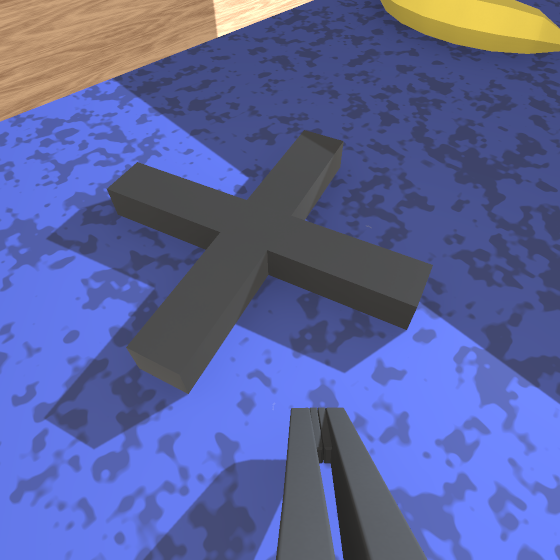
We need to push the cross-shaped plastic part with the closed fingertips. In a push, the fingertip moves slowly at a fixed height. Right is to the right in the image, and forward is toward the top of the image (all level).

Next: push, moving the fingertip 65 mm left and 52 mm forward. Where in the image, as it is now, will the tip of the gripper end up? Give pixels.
(139, 278)

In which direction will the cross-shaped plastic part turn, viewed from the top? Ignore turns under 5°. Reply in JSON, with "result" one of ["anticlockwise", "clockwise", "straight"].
{"result": "clockwise"}
